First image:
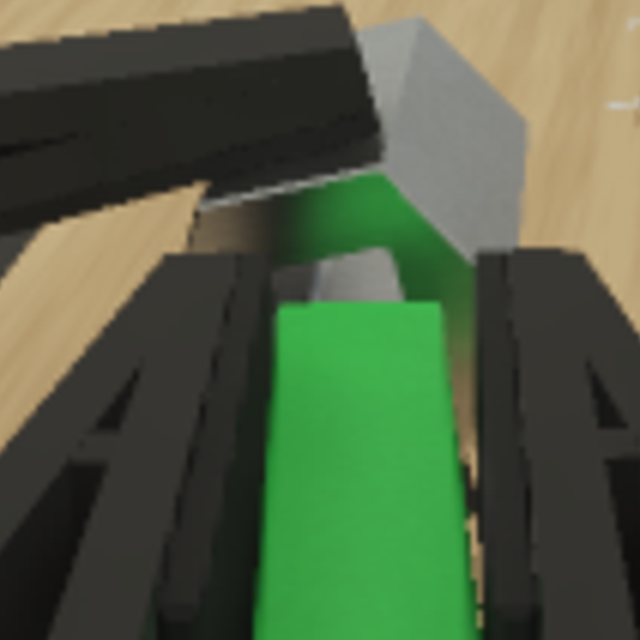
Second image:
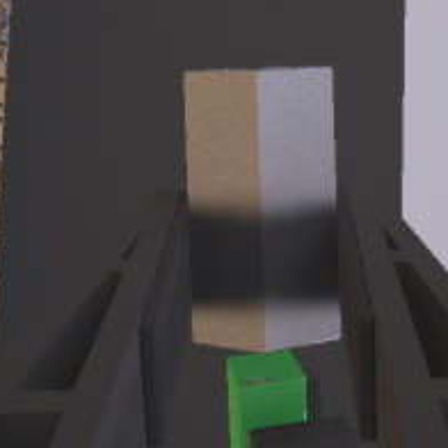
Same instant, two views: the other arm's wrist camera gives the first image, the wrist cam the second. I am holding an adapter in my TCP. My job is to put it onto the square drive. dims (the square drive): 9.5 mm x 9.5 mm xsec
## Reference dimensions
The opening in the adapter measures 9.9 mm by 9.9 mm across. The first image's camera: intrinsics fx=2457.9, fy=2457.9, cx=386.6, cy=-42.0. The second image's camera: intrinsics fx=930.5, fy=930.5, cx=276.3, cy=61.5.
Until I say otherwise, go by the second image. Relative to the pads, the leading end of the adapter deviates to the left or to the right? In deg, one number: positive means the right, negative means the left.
0

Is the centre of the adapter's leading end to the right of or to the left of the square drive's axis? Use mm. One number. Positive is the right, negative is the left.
+0.6

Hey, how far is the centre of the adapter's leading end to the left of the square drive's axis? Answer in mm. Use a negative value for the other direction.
-0.6

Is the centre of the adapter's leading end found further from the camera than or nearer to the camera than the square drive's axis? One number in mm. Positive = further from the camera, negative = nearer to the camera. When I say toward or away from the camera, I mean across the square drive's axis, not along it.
-1.7

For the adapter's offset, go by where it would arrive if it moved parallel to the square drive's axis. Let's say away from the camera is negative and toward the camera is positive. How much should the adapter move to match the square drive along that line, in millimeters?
-1.7 mm

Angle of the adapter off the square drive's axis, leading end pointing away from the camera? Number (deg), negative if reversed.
-6

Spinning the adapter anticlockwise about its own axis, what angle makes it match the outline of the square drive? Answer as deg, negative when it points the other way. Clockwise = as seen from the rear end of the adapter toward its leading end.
+13
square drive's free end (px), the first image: x=360, y=381
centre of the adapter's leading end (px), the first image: x=329, y=339
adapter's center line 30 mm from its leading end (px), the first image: x=372, y=183
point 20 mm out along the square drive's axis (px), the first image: x=357, y=269
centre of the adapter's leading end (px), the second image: x=267, y=328
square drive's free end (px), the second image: x=264, y=367
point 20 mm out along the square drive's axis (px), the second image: x=259, y=230
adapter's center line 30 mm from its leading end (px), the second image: x=260, y=113
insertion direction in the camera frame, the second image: [0.04, 0.99, 0.11]
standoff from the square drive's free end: 6.4 mm
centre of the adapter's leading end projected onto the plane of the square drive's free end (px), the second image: x=269, y=372
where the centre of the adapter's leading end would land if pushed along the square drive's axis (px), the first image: x=329, y=377
